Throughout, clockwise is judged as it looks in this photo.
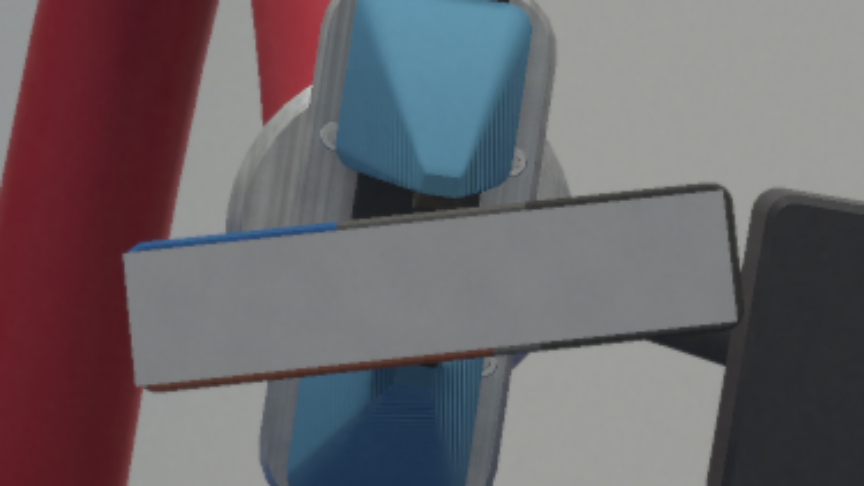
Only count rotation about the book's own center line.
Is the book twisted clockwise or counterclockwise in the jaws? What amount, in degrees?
Counterclockwise, 14°
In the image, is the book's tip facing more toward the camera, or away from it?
Toward
